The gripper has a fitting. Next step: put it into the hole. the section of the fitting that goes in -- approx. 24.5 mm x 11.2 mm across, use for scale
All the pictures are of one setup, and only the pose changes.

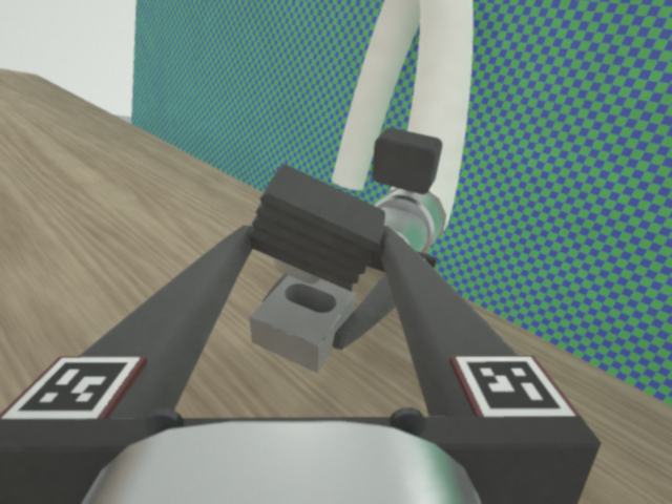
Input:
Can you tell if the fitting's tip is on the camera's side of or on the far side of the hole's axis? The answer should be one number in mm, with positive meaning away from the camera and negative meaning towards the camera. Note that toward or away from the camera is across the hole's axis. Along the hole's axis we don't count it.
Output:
0.4
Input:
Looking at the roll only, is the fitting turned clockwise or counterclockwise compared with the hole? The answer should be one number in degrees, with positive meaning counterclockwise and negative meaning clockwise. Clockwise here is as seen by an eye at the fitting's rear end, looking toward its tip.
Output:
16
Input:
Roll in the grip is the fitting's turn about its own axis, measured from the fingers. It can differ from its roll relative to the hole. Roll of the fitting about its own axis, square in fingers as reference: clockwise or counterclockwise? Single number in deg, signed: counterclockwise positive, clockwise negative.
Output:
-13
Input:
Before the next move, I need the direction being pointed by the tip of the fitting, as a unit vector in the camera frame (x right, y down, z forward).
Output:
[-0.37, 0.64, 0.68]

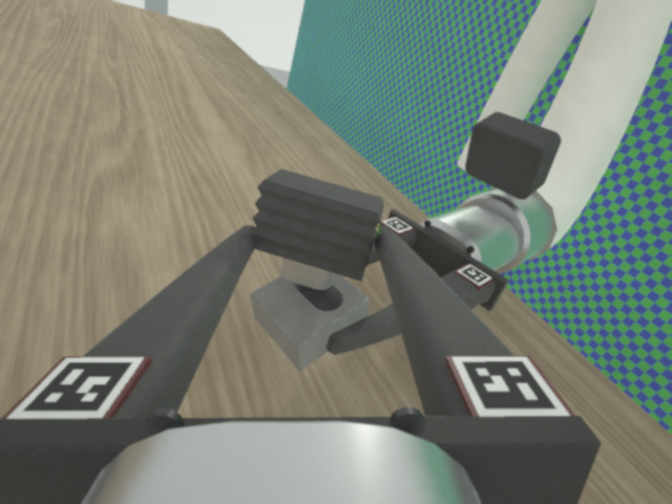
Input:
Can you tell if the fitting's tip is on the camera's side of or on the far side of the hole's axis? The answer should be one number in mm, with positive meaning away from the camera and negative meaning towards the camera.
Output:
2.6
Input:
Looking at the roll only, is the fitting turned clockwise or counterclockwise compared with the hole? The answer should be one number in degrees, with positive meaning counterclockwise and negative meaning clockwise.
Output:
37
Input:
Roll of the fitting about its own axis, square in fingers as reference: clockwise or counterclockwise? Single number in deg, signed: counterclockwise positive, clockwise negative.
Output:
-11
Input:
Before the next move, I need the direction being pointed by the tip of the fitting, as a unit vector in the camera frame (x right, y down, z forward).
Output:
[-0.23, 0.87, 0.43]

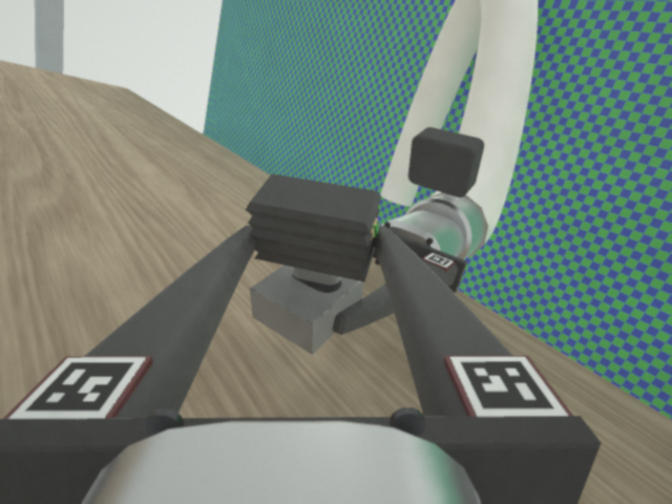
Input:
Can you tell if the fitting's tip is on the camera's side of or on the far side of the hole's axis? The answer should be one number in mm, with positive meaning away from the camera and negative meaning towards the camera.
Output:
-2.3
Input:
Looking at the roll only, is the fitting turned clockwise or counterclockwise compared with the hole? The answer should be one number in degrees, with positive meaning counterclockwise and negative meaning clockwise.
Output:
21
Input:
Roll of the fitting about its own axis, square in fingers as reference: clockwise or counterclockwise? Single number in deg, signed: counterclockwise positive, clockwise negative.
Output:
-16
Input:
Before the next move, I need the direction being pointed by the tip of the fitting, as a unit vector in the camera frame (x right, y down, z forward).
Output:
[-0.02, 0.74, 0.67]

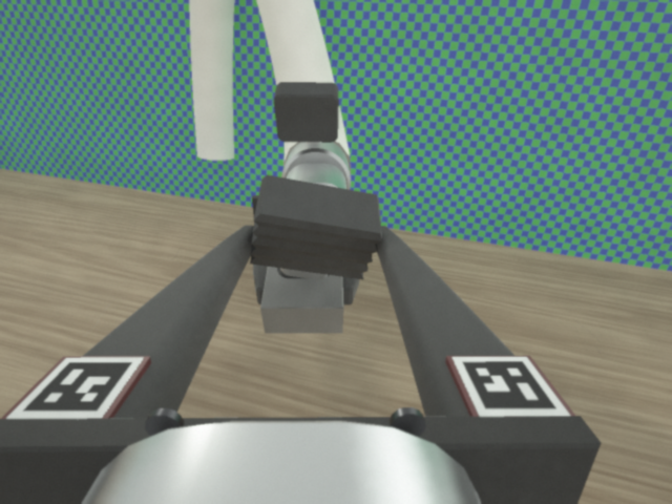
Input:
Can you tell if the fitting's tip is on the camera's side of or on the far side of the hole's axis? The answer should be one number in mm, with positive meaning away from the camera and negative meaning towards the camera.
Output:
-5.4
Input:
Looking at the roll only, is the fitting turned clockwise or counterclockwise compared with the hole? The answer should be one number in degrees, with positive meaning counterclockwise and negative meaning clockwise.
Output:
0
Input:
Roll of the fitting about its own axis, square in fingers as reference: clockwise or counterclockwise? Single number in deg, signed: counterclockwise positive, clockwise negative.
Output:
-1
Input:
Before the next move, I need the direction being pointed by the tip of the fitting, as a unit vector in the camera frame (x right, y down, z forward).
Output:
[-0.23, 0.62, 0.75]

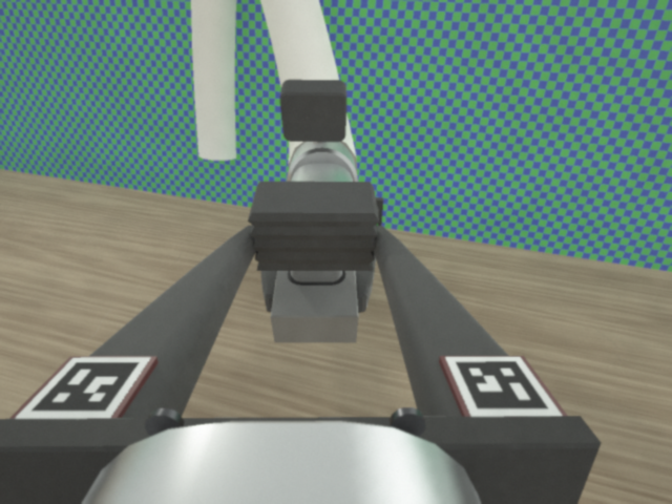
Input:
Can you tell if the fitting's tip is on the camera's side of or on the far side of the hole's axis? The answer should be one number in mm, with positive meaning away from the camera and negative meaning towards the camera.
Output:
0.0
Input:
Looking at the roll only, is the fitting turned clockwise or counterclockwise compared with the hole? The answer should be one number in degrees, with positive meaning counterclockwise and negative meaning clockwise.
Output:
0
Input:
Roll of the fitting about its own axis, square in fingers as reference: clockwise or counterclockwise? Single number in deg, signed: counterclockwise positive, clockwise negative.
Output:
0
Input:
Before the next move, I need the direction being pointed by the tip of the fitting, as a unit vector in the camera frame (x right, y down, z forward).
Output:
[-0.02, 0.74, 0.67]

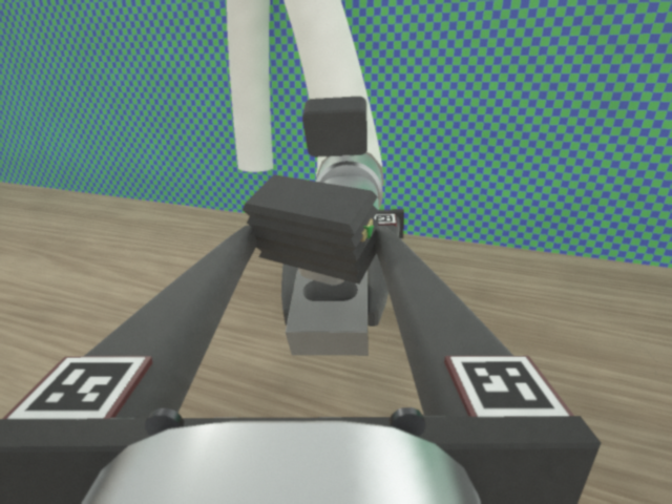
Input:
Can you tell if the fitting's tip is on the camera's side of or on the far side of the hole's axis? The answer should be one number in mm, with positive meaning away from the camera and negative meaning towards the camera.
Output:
-1.3
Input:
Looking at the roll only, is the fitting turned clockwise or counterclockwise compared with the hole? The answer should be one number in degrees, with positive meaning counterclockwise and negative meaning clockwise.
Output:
-22
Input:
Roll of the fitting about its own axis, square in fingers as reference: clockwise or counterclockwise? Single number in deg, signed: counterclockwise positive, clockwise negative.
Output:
-26
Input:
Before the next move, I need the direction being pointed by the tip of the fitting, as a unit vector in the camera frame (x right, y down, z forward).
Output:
[0.11, 0.73, 0.68]

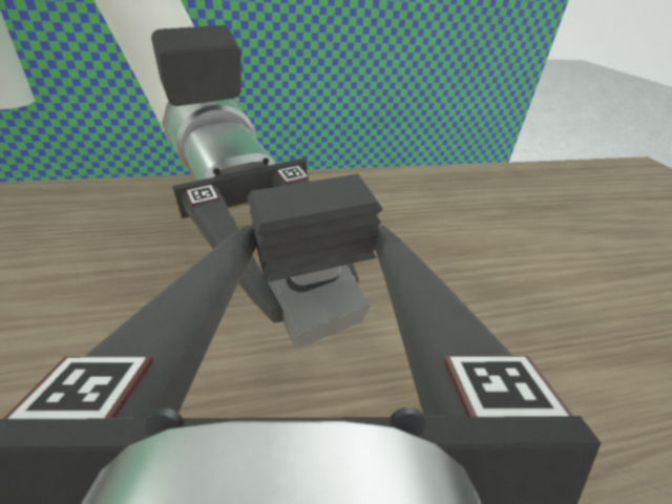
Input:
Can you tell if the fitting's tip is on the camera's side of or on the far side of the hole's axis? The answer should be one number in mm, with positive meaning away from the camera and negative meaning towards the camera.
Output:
-2.0
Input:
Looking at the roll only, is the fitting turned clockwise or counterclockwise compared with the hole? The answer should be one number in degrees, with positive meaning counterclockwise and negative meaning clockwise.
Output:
-9
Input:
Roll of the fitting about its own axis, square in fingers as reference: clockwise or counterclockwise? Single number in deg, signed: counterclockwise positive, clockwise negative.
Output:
18
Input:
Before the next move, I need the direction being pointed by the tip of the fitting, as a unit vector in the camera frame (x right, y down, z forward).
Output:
[-0.02, 0.74, 0.67]

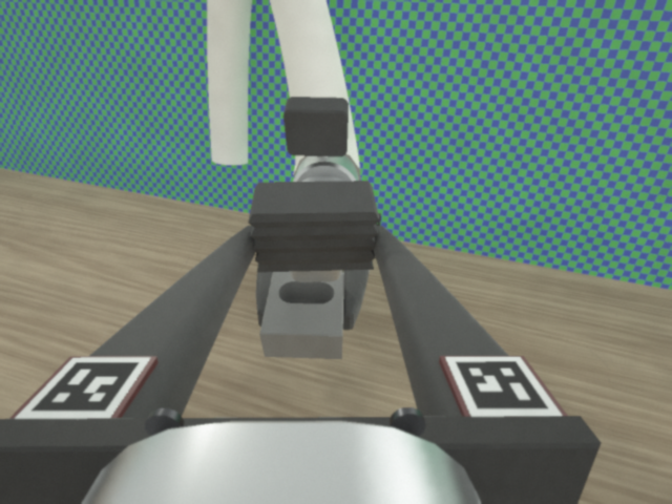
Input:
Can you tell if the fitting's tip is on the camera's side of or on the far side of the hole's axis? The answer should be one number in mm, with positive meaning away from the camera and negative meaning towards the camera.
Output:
-0.6
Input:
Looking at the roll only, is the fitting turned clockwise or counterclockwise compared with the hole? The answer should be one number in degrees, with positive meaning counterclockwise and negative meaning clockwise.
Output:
5
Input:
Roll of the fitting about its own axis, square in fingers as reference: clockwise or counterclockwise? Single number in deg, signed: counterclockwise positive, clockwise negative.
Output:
2
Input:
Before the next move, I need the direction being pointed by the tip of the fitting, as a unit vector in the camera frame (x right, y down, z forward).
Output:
[-0.02, 0.74, 0.67]
